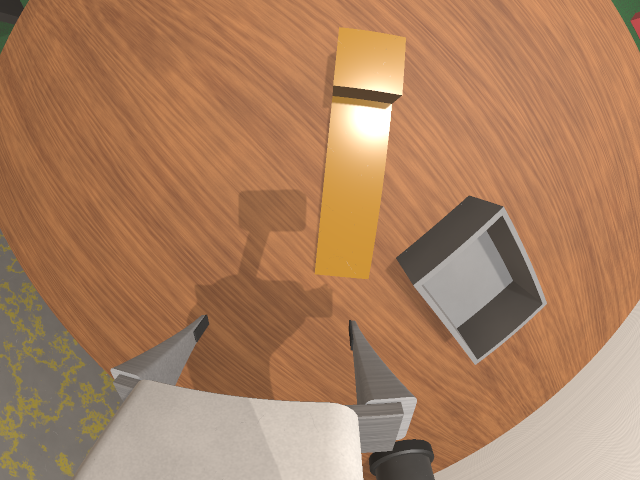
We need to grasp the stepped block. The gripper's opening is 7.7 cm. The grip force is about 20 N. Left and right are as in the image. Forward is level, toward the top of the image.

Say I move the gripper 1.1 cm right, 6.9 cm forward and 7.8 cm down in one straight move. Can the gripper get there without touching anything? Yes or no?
No

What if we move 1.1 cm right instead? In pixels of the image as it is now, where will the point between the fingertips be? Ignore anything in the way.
[295, 324]

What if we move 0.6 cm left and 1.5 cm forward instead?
[262, 299]

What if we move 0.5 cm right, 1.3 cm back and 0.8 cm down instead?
[288, 334]

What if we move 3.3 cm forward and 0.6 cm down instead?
[273, 261]

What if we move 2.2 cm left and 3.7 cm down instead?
[252, 291]

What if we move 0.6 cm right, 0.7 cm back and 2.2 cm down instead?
[292, 313]
